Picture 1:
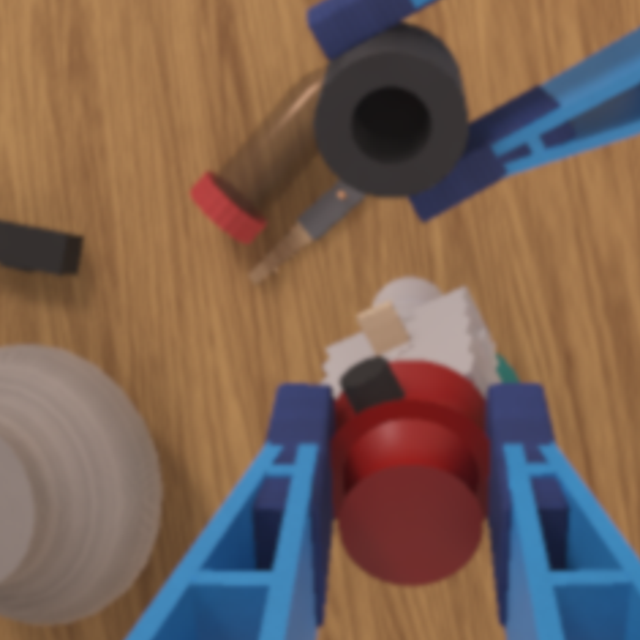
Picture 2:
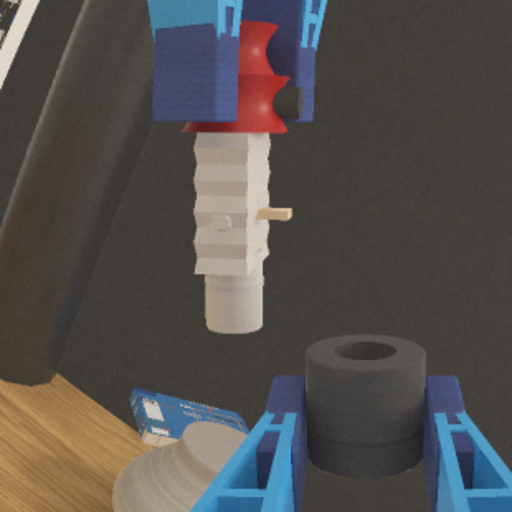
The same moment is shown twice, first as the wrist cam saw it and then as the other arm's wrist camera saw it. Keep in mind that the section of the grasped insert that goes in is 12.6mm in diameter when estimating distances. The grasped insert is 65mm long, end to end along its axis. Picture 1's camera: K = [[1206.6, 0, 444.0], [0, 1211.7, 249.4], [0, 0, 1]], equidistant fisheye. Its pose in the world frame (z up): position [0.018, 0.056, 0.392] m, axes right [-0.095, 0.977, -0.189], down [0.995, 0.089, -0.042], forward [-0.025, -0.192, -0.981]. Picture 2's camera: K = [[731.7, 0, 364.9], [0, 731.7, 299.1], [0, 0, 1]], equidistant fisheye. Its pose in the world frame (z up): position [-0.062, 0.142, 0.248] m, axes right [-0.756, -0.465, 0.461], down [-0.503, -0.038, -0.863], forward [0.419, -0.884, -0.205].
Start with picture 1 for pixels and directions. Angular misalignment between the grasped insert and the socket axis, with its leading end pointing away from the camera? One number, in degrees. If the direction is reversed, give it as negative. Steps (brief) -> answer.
If it were straight, the grasped insert would be seen about 25° from end-on
It's seen about 23° from end-on
Its tail end leans 25 - 23 = 2° toward the camera, so its leading end points away from the camera
Final answer: 2
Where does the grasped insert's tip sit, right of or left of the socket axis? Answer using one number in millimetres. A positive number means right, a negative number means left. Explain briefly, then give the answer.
Leading end at (410, 311), socket at (391, 125)
Gap along the axis ≈ 1.8 mm
Pushed straight in, it lands at (410, 307)
Its miss has a component of 22.0 px right
Scale that way ≈ 6.18 px/mm
Offset = 22.0 / 6.18 = 3.6 mm
Final answer: 3.6
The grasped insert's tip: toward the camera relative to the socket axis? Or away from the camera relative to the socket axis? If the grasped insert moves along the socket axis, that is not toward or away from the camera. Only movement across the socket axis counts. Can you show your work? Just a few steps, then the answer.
Picture 1: leading end at (410, 311), socket at (391, 125)
Picture 2: leading end at (234, 325), socket at (365, 350)
Let g be the gap along the axis, d the offset away from picture 1's camera, and s the offset to the right in picture 1
s ≈ 3.6 mm
In picture 1 it looks 30.4 mm out along the axis: 0.28 g + 0.96 d - 0.03 s = 30.4
In picture 2 it looks 5.4 mm out along the axis: 0.96 g + 0.15 d - 0.26 s = 5.4
Solving: g = 1.7 mm, d = 31.3 mm
Final answer: away
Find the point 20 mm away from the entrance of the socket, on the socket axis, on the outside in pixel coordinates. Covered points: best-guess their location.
(389, 165)
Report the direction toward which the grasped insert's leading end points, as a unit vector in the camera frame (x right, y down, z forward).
[-0.03, -0.34, 0.94]
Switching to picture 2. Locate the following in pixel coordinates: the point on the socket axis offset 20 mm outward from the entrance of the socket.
(365, 253)
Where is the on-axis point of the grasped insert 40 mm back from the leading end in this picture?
(234, 143)
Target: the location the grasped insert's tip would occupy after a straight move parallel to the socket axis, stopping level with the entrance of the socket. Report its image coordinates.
(234, 333)
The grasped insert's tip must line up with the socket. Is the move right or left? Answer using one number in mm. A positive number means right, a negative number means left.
27.6
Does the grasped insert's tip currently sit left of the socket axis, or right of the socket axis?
left
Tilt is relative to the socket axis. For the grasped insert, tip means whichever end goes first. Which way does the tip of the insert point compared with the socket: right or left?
Left
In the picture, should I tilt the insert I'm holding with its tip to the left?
No
